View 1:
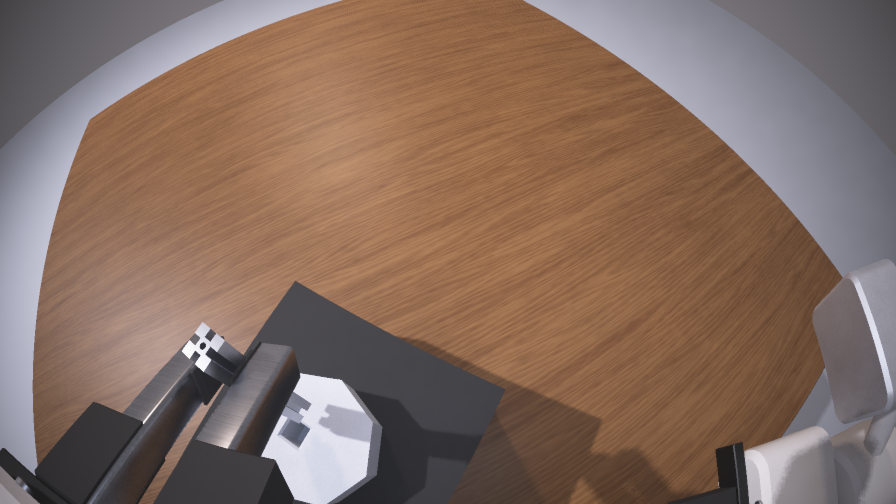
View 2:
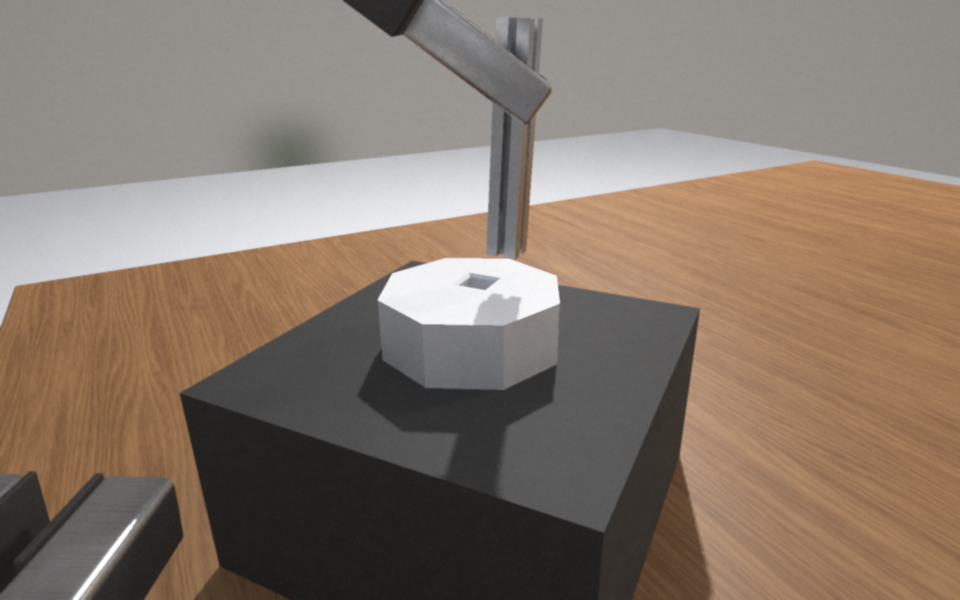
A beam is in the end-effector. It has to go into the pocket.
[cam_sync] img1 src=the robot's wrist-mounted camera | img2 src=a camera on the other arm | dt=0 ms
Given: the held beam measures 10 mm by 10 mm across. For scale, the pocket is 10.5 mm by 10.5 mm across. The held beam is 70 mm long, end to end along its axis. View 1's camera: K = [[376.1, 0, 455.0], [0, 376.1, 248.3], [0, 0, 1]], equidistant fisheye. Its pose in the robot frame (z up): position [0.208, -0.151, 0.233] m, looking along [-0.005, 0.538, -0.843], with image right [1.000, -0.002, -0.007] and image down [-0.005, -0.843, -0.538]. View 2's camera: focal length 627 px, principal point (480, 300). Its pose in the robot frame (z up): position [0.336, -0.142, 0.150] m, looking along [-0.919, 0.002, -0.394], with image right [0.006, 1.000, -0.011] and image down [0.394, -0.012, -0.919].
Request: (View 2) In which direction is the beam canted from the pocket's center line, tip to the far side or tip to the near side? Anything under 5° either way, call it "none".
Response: none
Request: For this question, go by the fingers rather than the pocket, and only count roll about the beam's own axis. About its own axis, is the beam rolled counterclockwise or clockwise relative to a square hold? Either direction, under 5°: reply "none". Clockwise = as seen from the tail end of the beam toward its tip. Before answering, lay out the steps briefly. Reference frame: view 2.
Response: Across its tip, its midline runs from (492, 250) to (520, 255)
Square in the fingers, that would run from (491, 252) to (521, 253)
So it's rolled about 25° clockwise
=> clockwise
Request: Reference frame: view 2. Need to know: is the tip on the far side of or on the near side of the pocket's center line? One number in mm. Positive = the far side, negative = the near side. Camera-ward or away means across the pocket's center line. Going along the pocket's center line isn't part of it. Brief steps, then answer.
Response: View 2: tip at (506, 252), pocket at (476, 281)
View 1: tip at (296, 407), pocket at (294, 431)
Let g be the gap along the axis, d the offset away from view 2's camera, and s the offset to the right in view 2
s ≈ 9.9 mm
In view 2 it looks 9.1 mm out along the axis: 0.93 g + 0.37 d - 0.01 s = 9.1
In view 1 it looks 1.5 mm out along the axis: 0.41 g + 0.91 d + 0.09 s = 1.5
Solving: g = 11.7 mm, d = -4.6 mm
=> -4.6
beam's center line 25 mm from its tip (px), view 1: (271, 392)
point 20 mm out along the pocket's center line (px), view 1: (274, 426)
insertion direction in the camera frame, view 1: [0.01, 0.54, 0.84]
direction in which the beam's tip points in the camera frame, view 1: [-0.02, 0.58, 0.82]
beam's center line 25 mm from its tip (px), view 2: (510, 176)
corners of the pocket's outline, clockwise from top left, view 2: (455, 283), (470, 273), (497, 278), (483, 288)
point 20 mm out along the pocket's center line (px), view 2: (475, 224)
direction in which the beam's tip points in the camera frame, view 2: [-0.04, 0.91, 0.41]
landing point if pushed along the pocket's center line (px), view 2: (506, 285)
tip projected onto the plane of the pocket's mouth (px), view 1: (306, 411)
